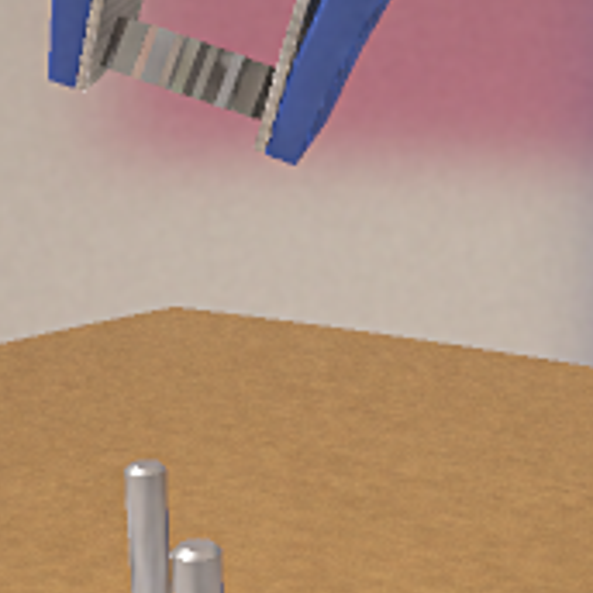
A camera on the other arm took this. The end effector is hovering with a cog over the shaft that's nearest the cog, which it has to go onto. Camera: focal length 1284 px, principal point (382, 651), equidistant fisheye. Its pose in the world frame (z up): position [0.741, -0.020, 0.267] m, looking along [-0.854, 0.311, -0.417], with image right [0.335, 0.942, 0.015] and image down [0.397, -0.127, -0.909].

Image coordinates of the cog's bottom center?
(186, 93)
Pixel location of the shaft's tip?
(196, 544)
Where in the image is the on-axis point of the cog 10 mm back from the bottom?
(204, 46)
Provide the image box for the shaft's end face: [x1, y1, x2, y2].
[178, 538, 214, 551]
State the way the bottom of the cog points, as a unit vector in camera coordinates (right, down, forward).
[-0.37, 0.86, 0.37]
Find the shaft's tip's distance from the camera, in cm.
27.2 cm
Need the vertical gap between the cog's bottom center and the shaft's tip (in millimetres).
93 mm
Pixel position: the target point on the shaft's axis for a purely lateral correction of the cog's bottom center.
(185, 93)
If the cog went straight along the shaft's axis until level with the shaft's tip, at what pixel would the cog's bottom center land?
(196, 544)
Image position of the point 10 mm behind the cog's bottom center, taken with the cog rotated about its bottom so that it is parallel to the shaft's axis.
(185, 43)
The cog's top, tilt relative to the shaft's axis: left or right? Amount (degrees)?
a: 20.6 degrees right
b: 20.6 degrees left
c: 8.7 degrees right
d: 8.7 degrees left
a
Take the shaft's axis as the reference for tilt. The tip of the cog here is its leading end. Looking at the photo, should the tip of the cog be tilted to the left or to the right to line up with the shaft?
To the right.
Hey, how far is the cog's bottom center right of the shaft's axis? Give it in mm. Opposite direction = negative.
0
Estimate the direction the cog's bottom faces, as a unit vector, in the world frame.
[-0.10, -0.34, -0.94]
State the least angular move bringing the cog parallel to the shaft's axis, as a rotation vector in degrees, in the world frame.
[20, -6, 0]
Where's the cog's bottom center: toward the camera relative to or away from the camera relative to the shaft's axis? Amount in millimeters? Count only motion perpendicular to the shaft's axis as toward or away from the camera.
0 mm
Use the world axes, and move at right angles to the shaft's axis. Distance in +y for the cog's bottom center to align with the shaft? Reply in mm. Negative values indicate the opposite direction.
0
